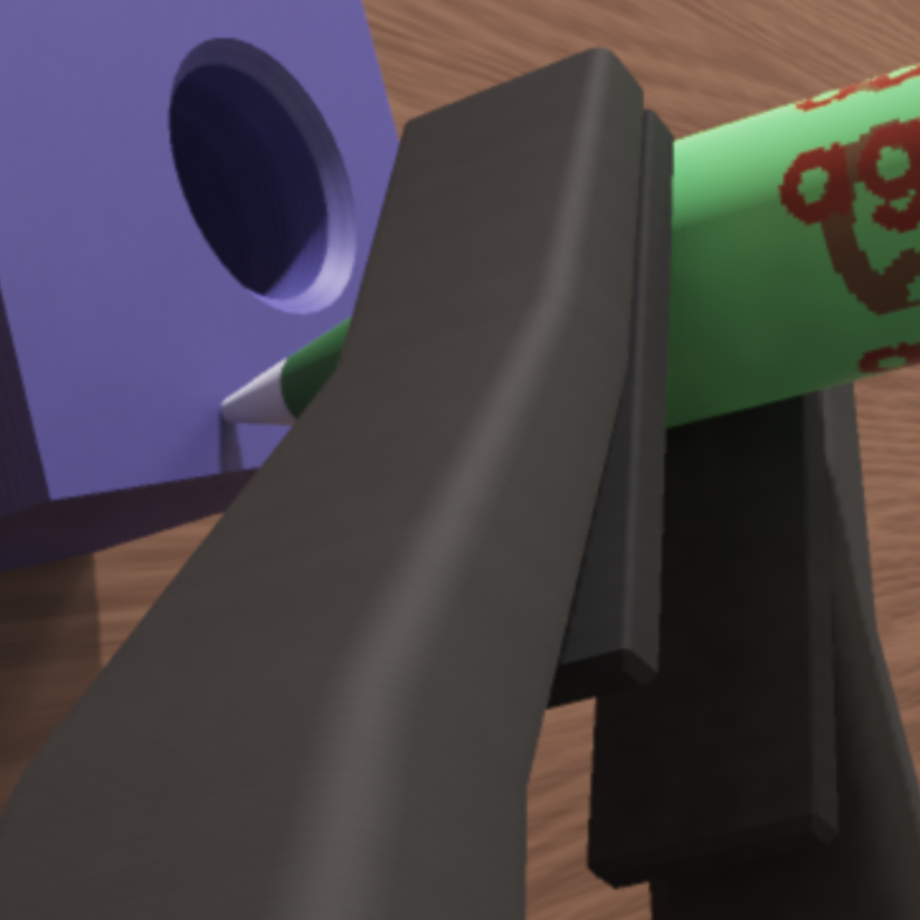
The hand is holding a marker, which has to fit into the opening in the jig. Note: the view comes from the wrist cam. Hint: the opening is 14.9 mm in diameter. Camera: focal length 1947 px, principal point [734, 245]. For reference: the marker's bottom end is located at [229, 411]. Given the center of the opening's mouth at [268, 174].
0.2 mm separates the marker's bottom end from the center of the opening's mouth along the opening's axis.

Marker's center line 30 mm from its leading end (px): [713, 273]
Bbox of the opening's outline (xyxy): [183, 57, 344, 292]
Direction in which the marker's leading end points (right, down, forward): [-0.88, 0.25, 0.40]
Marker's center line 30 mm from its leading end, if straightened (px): [716, 246]
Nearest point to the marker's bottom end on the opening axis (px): [270, 173]
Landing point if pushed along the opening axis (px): [226, 412]

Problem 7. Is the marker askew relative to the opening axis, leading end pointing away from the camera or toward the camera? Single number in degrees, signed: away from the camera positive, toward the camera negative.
3

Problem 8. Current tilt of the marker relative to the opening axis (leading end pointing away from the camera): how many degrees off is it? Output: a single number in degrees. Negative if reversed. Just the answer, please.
3

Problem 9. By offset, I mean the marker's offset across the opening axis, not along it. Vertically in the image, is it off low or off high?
Low

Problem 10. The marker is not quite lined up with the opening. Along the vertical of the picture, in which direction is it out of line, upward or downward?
Downward

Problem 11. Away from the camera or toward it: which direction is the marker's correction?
Away from the camera.

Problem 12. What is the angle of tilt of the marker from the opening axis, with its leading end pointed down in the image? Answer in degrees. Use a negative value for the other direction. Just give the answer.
-2

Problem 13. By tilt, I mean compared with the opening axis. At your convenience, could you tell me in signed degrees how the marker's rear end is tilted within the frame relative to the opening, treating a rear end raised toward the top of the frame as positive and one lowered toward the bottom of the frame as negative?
-2°
